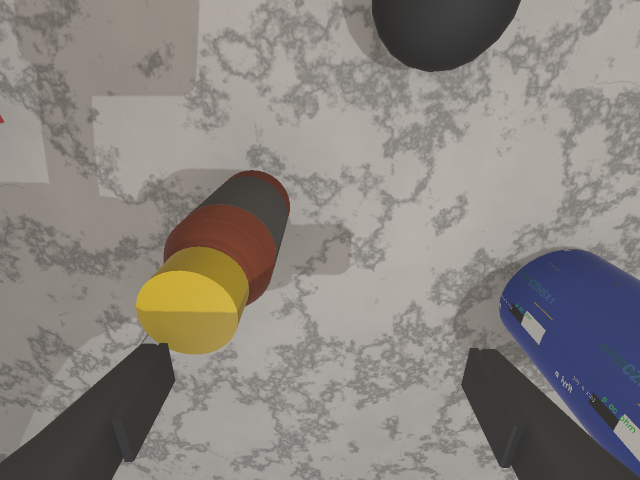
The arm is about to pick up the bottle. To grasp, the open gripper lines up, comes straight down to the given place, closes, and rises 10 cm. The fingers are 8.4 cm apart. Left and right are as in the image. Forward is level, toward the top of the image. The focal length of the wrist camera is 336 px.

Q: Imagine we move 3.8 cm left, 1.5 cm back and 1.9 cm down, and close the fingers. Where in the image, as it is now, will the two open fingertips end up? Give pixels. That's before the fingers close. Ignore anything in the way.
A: (96, 354) and (330, 358)

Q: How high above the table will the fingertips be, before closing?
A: 8.4 cm

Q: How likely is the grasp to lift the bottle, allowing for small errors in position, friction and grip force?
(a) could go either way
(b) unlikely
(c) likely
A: b

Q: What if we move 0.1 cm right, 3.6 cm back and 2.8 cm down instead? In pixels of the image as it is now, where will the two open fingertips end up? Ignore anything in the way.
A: (219, 380) and (426, 383)

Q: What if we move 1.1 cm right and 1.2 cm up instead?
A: (195, 397) and (526, 402)

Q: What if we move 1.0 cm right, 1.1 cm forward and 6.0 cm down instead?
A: (247, 243) and (439, 246)
